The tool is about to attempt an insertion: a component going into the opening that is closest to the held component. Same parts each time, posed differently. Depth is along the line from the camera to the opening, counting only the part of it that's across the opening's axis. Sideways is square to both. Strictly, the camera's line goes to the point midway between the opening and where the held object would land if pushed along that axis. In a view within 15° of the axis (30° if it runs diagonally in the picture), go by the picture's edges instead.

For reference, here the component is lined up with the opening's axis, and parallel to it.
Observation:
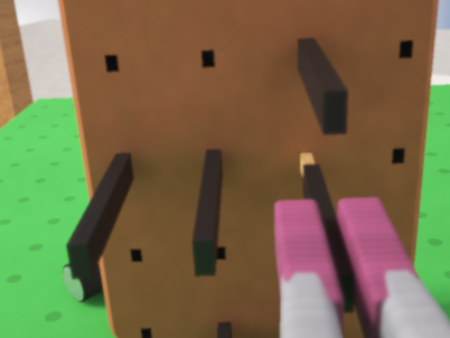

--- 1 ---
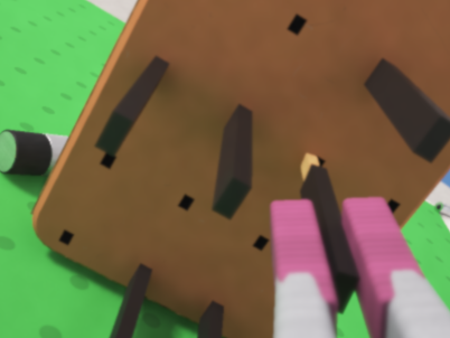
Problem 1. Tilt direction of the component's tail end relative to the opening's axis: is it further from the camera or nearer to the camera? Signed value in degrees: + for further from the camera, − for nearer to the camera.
0

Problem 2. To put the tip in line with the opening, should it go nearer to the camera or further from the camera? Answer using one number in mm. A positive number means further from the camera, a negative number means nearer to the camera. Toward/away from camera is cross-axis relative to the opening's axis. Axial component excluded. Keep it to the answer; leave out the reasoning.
1

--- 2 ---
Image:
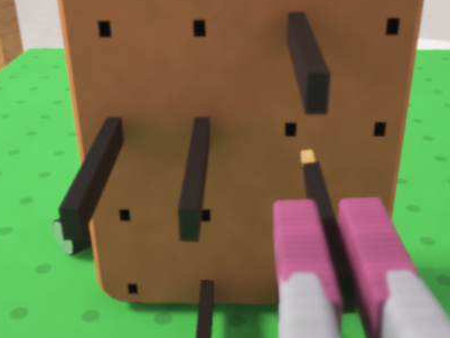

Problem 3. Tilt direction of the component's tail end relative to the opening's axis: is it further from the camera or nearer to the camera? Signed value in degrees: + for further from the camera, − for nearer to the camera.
-4

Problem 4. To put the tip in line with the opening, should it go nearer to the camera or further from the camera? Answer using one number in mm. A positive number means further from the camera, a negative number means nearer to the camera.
-5

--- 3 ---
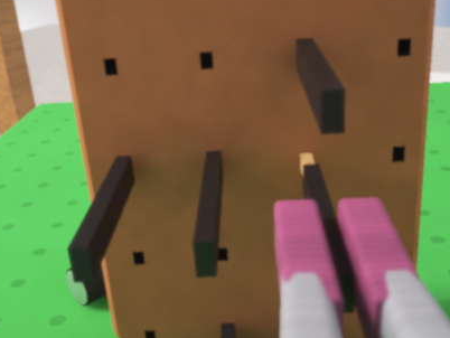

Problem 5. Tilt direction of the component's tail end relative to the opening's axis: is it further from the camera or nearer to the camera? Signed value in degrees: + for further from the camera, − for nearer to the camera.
0

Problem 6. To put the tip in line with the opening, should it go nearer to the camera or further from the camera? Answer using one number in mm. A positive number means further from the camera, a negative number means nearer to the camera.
0

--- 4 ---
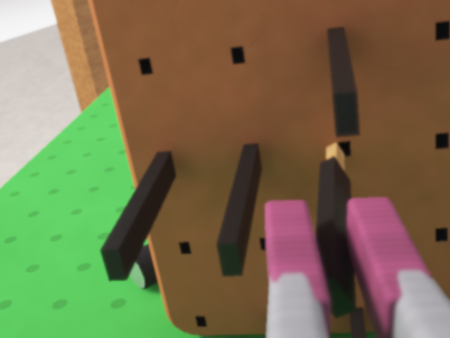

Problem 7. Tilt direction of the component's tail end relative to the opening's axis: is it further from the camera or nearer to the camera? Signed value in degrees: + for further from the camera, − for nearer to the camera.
0

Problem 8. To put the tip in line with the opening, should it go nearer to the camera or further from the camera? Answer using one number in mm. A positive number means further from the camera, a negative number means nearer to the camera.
0

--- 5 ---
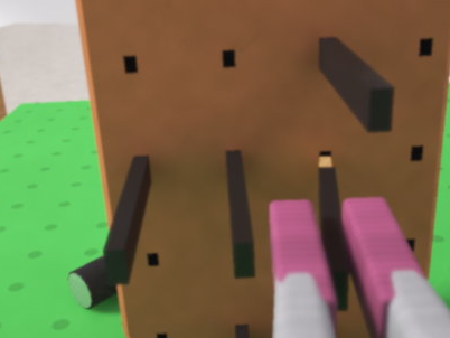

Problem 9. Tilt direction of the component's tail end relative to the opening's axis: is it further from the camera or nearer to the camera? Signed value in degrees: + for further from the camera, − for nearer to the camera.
-5

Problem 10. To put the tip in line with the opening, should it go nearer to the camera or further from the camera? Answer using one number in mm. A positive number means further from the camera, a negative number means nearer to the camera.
-1

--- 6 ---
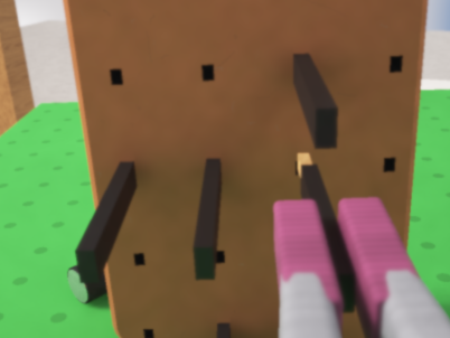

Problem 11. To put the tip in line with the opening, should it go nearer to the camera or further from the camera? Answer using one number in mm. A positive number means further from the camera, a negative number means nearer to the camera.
5
